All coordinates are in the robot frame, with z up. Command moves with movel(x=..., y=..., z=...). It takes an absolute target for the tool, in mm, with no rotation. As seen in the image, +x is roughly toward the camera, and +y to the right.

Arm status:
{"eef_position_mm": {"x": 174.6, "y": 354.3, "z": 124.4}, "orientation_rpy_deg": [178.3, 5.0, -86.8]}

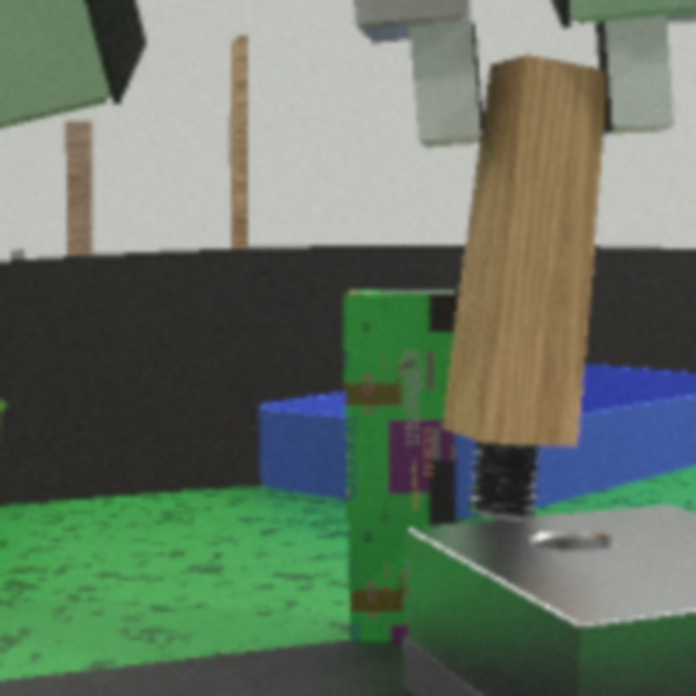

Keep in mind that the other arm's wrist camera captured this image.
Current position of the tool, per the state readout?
{"x": 174.6, "y": 354.3, "z": 124.4}
